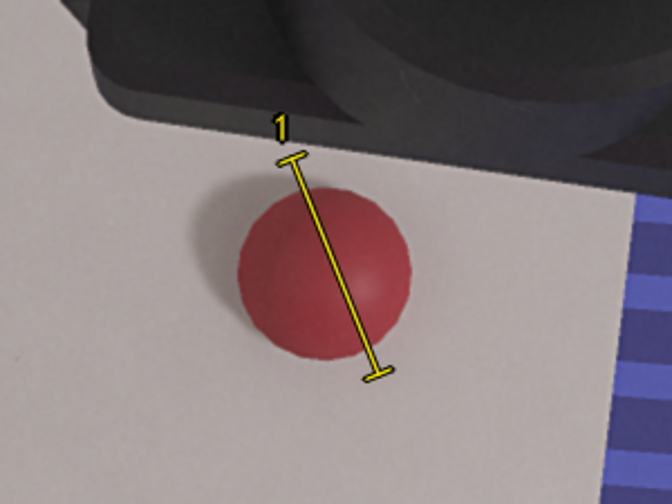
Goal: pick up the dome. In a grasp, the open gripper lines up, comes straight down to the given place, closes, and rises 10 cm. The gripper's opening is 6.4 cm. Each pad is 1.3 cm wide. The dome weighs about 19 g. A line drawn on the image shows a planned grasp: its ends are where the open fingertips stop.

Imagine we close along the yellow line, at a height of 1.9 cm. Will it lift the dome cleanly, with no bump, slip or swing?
No.
